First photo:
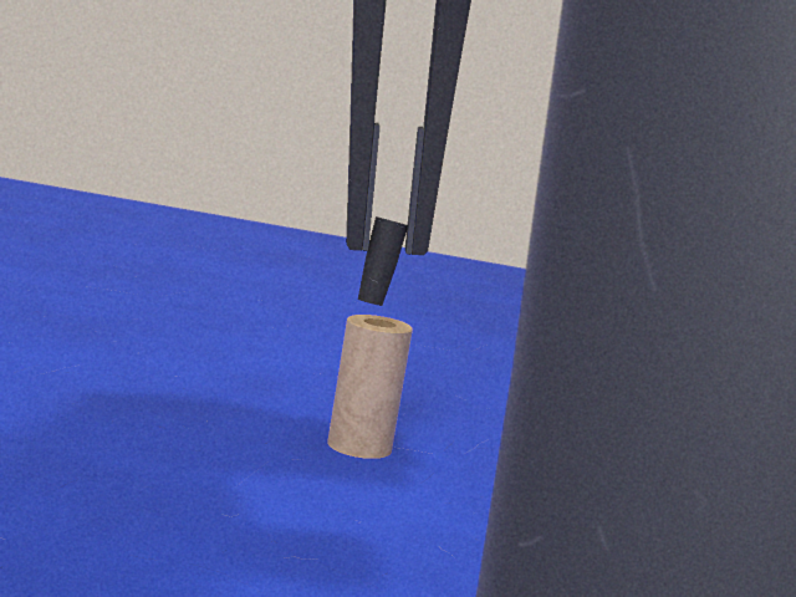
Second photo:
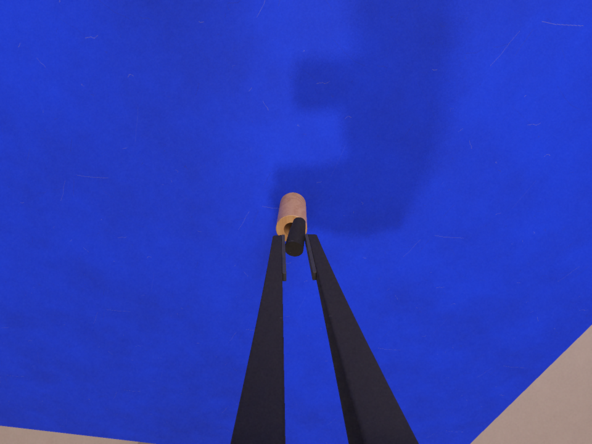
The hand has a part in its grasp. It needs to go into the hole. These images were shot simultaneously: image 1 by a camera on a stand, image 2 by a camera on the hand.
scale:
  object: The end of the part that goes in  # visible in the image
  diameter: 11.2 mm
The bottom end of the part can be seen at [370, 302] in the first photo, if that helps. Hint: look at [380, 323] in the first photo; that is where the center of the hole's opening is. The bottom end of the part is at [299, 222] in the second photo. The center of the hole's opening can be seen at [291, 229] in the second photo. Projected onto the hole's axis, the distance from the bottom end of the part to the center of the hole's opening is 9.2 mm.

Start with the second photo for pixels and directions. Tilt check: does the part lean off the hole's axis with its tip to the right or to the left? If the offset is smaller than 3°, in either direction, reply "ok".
Right
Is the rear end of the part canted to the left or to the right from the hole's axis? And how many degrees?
Left, 6°
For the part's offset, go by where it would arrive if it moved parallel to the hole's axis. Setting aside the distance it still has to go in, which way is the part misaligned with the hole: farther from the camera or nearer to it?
Nearer
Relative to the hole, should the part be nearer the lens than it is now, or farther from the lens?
Farther
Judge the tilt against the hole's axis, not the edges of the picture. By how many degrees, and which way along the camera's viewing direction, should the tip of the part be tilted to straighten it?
7° away from the camera
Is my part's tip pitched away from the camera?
No.
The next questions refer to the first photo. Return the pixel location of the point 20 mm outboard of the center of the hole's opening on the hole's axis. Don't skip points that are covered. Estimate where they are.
[388, 269]
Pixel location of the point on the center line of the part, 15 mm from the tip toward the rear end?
[381, 261]
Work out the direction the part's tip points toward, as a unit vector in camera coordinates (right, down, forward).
[-0.26, 0.96, 0.06]
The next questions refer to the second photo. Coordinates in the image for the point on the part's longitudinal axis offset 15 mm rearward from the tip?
[296, 235]
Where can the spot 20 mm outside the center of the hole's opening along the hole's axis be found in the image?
[290, 243]
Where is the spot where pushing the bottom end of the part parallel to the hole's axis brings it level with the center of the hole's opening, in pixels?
[299, 216]
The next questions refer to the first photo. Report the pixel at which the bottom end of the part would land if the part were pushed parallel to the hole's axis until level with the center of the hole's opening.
[365, 327]
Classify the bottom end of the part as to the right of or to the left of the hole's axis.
Left
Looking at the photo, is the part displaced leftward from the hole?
Yes
